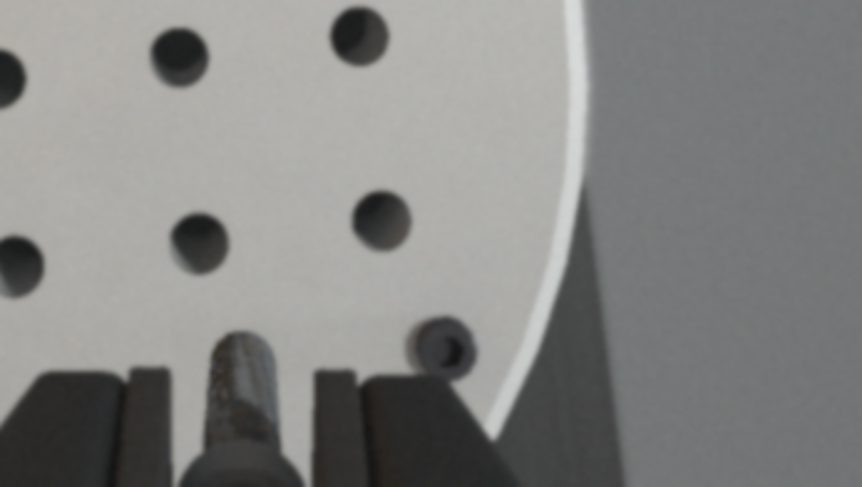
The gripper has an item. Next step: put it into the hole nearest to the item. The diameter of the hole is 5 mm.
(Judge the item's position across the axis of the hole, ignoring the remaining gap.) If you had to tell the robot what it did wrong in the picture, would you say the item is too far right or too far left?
I'd say it's too far right.

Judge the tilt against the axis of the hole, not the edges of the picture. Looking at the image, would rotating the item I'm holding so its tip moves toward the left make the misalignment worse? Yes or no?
No

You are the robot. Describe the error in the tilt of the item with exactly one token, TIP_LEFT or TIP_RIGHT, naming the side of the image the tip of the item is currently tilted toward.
TIP_RIGHT

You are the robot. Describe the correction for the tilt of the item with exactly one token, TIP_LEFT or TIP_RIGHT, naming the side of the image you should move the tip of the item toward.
TIP_LEFT
